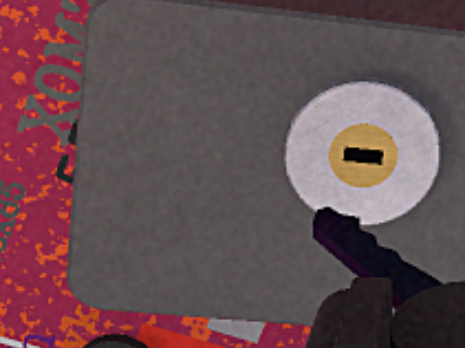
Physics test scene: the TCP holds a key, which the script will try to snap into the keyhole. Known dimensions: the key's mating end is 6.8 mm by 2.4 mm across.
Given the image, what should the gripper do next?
Swing the key's tail end 33° left and 3° toward the camera, pivoting on its leading end. Roll it 9° clockwise, as seen from its tail end. Move the key 6 mm right and 7 mm away from the camera. Then guide it straight in.
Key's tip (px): (322, 215)
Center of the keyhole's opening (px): (363, 155)
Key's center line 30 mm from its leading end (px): (437, 310)
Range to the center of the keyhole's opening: 22.9 cm
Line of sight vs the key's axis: 41°
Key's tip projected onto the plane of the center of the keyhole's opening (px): (332, 117)
